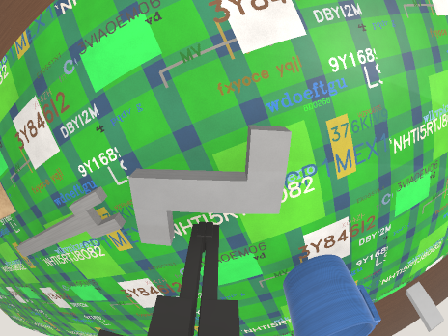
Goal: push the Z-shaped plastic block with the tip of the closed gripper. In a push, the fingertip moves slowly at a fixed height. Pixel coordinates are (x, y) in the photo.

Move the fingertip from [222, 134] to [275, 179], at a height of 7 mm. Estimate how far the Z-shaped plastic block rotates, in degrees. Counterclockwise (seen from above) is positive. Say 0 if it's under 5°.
-25
